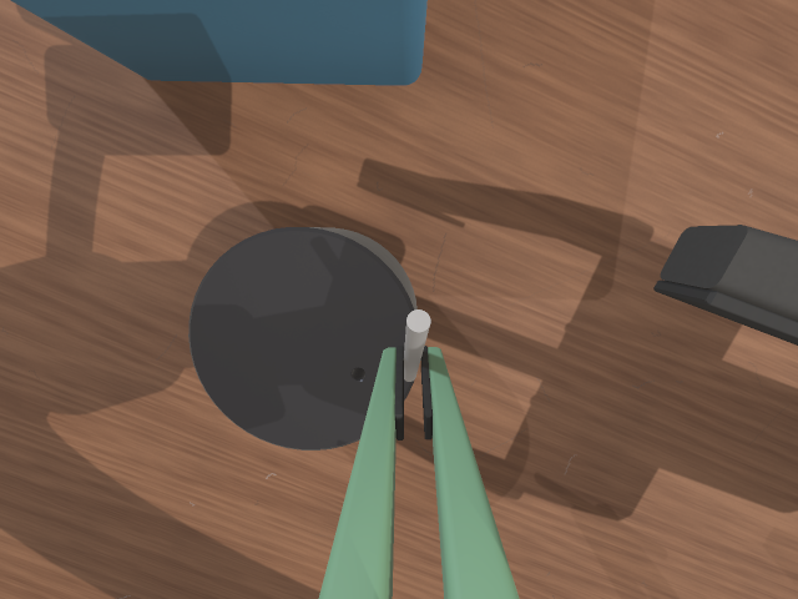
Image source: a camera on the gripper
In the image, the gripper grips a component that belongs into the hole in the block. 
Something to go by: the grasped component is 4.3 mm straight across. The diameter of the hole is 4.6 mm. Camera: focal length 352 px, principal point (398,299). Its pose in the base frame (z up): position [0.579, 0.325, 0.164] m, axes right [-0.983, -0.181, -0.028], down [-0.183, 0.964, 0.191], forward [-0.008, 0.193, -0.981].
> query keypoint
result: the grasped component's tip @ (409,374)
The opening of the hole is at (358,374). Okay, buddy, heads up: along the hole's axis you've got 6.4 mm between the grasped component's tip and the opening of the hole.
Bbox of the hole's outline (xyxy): [351, 368, 365, 380]
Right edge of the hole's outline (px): (365,375)
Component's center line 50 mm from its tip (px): (418,322)
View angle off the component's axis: 10.9°
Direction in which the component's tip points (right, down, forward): [-0.01, 0.39, 0.92]
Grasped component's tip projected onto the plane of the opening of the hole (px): (409,367)
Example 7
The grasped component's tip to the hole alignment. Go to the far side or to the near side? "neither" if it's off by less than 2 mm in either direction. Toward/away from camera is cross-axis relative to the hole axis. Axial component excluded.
Far side
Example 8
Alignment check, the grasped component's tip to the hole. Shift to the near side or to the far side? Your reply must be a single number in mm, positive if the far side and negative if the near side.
6
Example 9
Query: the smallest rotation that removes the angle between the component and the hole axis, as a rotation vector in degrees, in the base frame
[-34, -4, 0]
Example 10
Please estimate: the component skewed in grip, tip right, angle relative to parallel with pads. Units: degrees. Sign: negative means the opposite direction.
-2.6
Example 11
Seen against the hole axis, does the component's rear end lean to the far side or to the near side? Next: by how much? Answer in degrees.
Near side, 33.7°
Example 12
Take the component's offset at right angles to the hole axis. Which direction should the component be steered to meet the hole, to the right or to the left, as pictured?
It should be steered to the left.
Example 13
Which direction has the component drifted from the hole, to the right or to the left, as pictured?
It has drifted to the right.
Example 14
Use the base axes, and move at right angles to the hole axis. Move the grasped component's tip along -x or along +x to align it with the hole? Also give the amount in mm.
+x, 16 mm
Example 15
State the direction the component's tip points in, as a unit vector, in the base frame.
[-0.07, 0.55, -0.83]
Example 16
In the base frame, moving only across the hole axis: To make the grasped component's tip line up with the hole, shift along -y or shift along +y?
+y
